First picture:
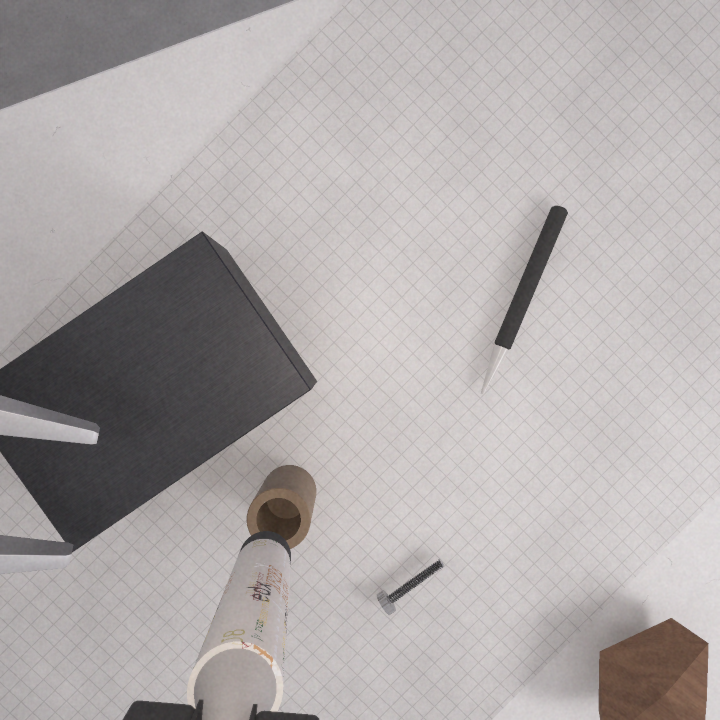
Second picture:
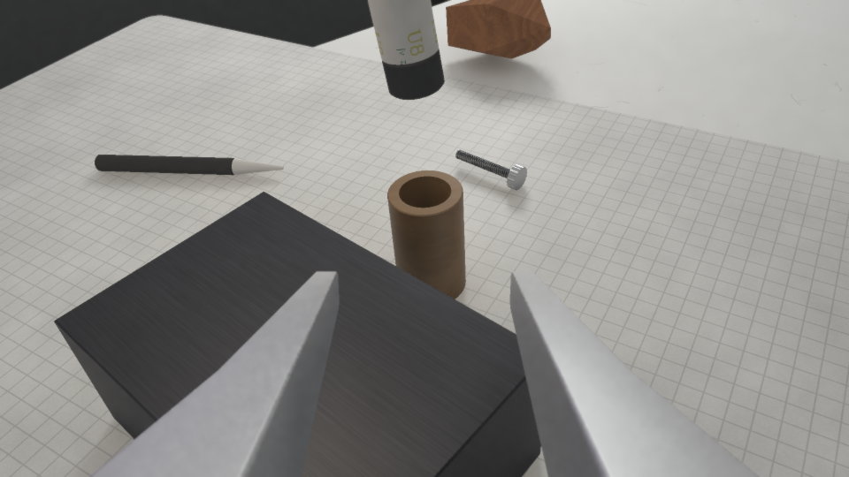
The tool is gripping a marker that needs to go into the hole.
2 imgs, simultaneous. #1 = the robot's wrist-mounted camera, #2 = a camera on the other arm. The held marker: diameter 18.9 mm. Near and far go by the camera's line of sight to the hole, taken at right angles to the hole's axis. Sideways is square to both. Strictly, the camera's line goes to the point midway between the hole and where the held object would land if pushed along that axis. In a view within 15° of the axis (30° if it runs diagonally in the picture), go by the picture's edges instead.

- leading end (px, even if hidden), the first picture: (265, 556)
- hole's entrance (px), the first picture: (278, 519)
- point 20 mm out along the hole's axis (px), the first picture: (272, 535)
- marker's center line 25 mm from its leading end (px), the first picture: (260, 577)
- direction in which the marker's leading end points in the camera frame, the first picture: [-0.10, 0.07, 0.99]
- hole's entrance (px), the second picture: (425, 191)
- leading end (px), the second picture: (417, 87)
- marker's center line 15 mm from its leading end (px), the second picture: (408, 45)
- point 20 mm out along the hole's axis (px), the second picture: (421, 146)
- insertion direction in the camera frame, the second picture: [0.06, 0.76, 0.65]
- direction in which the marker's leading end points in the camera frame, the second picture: [0.18, 0.78, 0.60]
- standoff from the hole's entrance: 0.043 m
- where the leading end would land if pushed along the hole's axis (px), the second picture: (425, 191)
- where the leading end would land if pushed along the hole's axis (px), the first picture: (279, 520)
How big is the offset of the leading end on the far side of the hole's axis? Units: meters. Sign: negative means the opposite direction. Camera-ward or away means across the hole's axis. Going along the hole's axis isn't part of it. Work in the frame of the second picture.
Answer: 0.000
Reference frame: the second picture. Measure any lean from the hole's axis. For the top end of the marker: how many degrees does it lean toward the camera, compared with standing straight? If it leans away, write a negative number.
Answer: -3°
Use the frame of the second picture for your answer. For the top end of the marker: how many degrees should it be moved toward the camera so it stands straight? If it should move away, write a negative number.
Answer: +3°
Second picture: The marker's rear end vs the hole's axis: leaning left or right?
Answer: left
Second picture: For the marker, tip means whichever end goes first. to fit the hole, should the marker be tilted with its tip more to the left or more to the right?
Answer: left
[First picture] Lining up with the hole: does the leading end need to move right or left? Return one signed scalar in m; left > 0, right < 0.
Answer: 0.000
